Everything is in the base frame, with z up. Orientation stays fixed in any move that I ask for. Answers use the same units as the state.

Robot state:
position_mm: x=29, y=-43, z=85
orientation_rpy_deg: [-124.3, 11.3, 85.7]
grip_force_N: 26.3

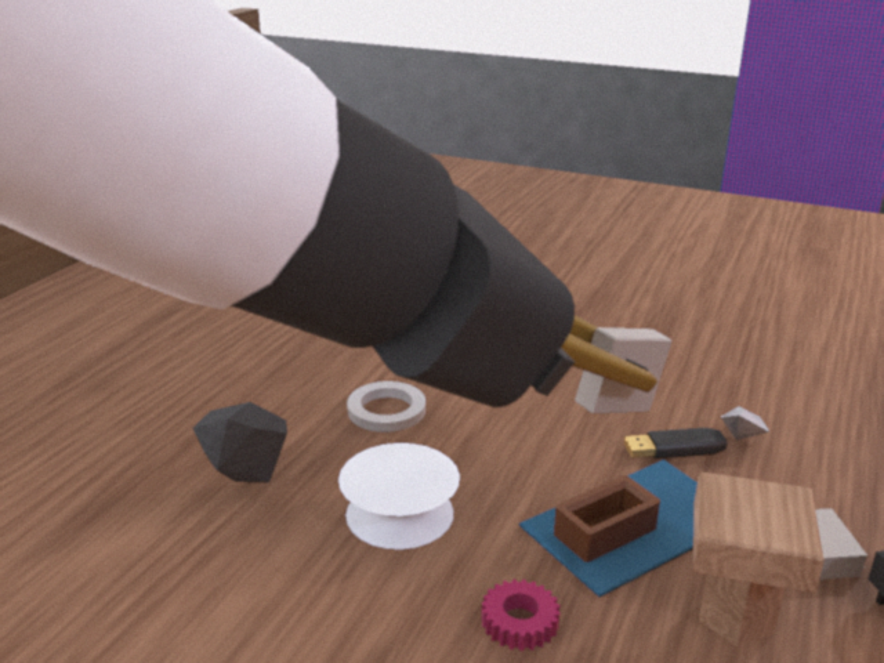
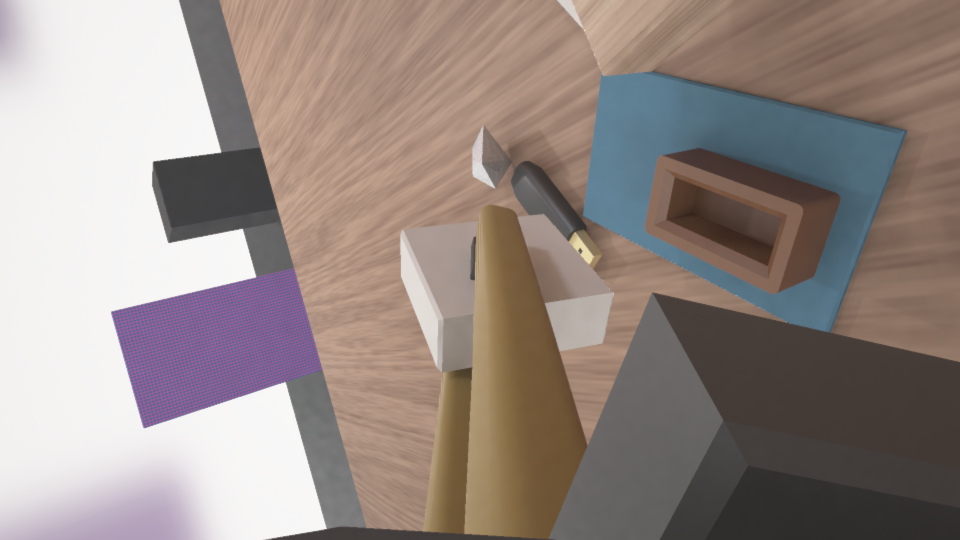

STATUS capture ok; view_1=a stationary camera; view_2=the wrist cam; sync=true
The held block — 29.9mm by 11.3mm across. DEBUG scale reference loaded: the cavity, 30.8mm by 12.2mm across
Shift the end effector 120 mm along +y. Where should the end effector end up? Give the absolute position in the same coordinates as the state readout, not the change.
x=29, y=77, z=85
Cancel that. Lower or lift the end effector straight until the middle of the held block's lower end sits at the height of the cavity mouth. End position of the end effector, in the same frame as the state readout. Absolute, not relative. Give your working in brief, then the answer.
Now at x=29, y=-43, z=85
Move by x=0, y=0, z=-50
x: 29 + 0 = 29
y: -43 + 0 = -43
z: 85 - 50 = 35
Final answer: x=29, y=-43, z=35
